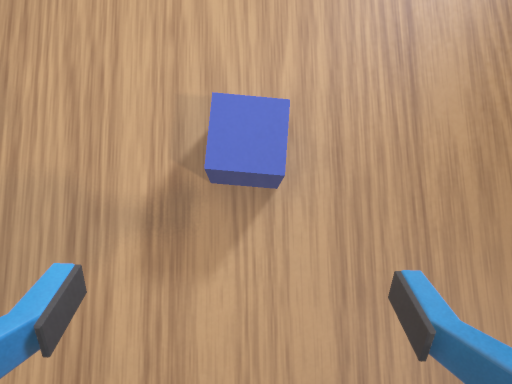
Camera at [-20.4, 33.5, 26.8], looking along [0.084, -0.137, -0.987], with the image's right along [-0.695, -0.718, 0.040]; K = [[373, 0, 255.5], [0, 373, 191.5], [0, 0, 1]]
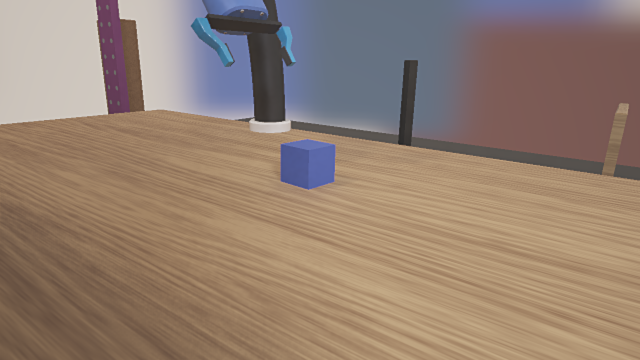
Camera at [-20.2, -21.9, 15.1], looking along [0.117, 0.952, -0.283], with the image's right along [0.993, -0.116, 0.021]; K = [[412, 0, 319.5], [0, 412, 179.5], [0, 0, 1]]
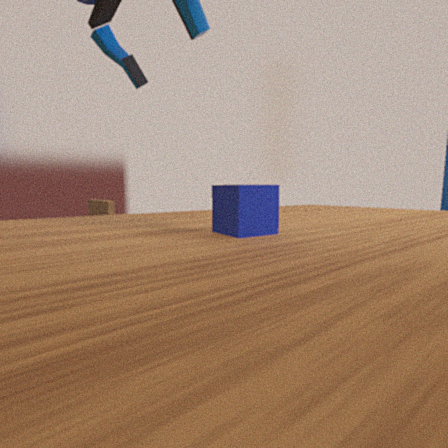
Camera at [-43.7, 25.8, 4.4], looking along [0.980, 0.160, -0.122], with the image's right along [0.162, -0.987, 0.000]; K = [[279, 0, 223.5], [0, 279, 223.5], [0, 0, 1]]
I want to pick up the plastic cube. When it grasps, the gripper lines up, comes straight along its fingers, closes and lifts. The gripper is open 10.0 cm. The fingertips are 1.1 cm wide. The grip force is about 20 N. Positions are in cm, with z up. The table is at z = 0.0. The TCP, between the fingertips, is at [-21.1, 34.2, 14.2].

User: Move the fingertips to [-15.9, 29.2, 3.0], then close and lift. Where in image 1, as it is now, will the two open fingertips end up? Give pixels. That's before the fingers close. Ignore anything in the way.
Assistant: [164, 152] and [317, 156]

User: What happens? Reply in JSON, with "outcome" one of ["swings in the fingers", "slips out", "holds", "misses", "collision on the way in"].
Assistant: {"outcome": "holds"}
